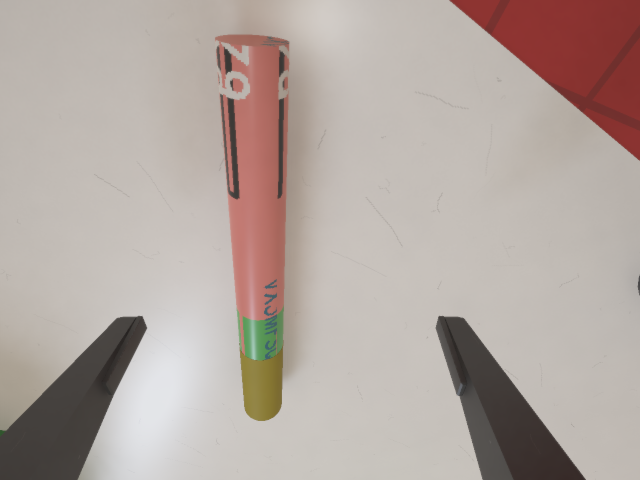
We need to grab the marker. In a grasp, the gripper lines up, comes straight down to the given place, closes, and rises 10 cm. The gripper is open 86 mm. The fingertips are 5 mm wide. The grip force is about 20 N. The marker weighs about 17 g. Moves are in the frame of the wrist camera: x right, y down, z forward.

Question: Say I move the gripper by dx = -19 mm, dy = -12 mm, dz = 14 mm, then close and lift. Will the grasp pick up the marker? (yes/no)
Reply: yes
